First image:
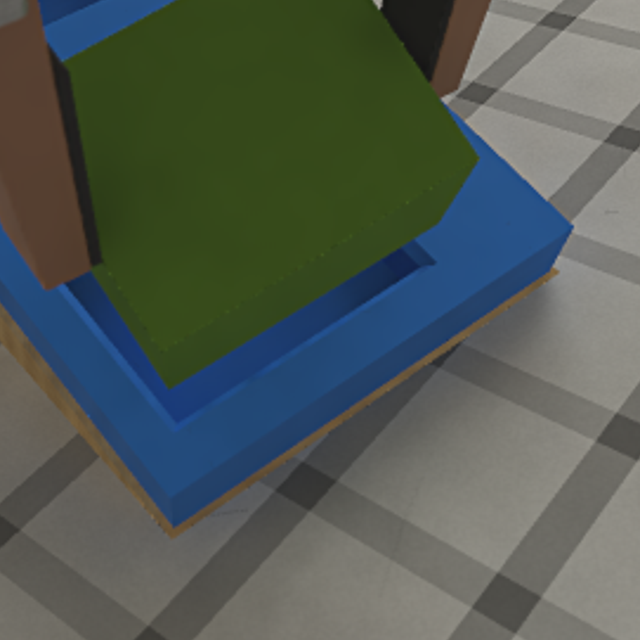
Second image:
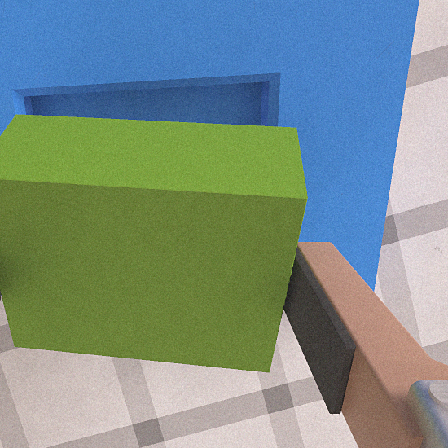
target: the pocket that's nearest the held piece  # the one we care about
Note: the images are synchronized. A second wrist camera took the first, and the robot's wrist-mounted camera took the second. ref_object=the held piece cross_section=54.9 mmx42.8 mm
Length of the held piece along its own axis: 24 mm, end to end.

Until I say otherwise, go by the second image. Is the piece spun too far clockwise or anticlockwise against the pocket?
clockwise
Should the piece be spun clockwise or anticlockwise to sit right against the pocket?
anticlockwise
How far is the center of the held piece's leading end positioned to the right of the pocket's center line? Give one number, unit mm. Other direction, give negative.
+0.1
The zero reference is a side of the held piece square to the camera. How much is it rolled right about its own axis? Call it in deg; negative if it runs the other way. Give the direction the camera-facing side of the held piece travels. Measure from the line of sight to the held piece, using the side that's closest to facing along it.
-11
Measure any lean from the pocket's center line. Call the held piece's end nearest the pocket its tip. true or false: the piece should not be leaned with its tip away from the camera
false
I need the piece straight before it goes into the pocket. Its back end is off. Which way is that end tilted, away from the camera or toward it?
Away from the camera.
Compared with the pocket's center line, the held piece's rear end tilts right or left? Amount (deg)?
Left, 9 degrees
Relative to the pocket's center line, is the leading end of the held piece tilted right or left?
Right
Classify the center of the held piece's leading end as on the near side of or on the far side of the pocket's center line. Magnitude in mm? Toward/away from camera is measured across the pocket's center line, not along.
Far side, 1.3 mm
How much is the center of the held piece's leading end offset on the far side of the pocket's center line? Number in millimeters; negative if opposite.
+1.3
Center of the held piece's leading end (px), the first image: [237, 200]
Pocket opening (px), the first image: [231, 252]
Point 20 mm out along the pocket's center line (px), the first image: [233, 176]
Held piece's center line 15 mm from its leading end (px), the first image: [241, 159]
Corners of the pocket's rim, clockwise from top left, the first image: [34, 242], [278, 112], [422, 261], [176, 418]
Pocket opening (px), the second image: [150, 185]
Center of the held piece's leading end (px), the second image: [152, 211]
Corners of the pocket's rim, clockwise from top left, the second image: [21, 97], [271, 82], [262, 260], [48, 271]
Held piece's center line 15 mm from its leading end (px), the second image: [142, 254]
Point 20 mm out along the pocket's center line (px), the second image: [152, 214]
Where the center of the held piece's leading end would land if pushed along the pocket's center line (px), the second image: [151, 189]
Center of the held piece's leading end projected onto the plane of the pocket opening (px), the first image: [236, 256]
